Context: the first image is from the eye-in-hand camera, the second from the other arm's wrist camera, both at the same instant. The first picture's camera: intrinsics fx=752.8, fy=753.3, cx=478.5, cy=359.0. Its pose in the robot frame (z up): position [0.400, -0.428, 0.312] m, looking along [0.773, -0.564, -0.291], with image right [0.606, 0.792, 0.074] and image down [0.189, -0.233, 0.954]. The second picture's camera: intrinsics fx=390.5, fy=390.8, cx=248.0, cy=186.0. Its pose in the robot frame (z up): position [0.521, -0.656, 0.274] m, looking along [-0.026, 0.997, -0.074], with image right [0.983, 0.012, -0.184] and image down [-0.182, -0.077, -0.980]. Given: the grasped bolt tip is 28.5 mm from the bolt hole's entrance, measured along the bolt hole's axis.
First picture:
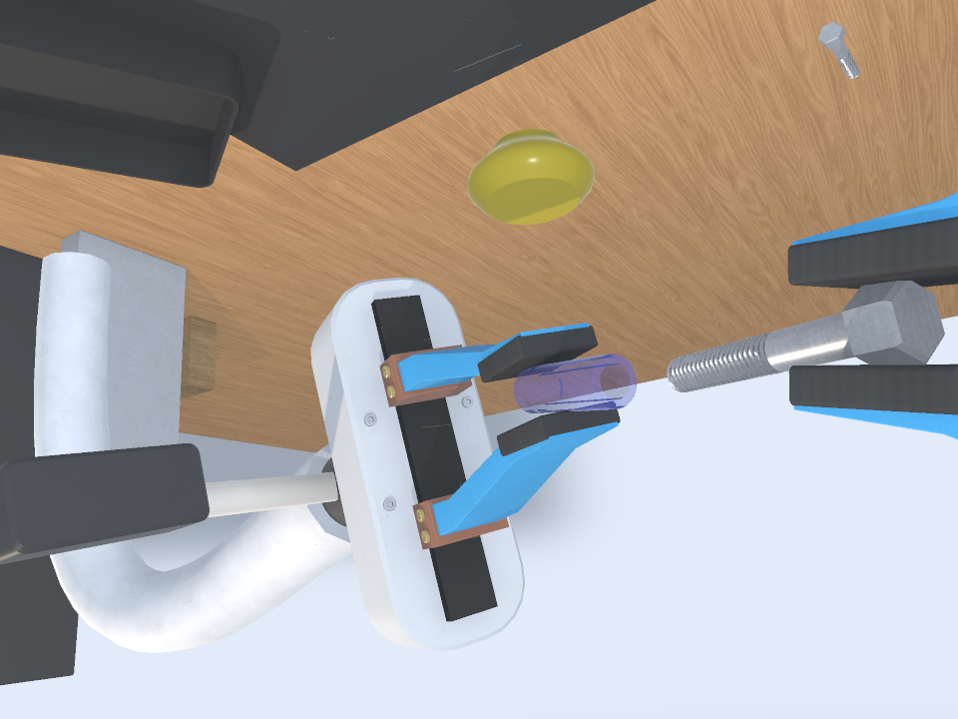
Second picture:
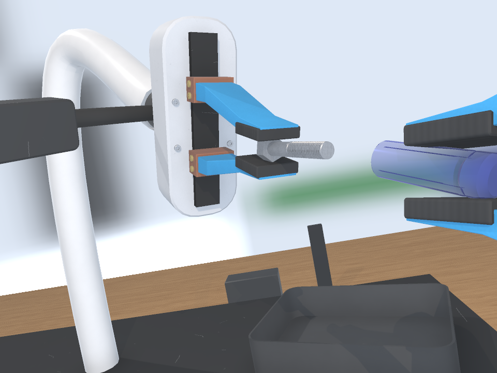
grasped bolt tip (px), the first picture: (680, 375)
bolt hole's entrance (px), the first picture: (615, 381)
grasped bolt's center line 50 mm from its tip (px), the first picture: (893, 323)
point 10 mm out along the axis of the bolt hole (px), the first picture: (640, 378)
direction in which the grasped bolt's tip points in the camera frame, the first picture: [-0.44, 0.18, 0.88]
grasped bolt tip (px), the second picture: (327, 150)
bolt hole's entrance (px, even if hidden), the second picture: (384, 159)
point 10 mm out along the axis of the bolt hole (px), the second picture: (365, 155)
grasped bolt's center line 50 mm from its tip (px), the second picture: (269, 148)
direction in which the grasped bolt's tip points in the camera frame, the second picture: [0.45, 0.10, -0.89]
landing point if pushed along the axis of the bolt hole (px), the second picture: (376, 158)
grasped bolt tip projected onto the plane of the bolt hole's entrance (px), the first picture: (602, 383)
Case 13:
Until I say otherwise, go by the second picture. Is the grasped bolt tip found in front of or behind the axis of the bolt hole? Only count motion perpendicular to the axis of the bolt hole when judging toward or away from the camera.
in front
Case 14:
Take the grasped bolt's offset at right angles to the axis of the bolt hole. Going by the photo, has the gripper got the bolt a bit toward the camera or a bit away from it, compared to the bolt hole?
A bit toward the camera, 4.1 mm.
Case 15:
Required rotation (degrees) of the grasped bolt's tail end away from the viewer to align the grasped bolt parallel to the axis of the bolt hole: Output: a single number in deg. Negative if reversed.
-1
